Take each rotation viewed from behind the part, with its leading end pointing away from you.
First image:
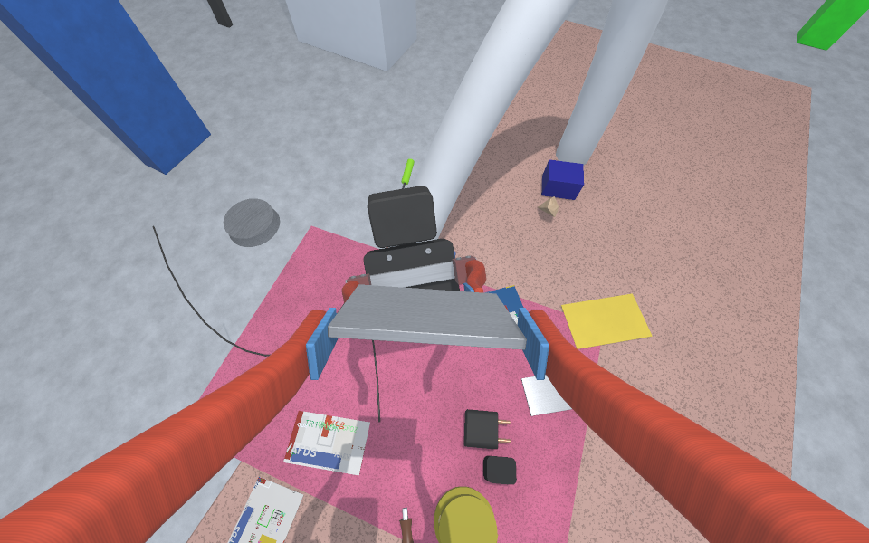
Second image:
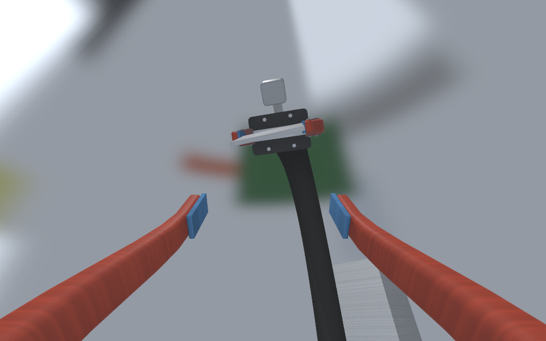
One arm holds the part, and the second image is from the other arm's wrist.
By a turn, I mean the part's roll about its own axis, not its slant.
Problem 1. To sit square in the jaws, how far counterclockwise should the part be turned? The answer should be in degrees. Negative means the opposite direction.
4
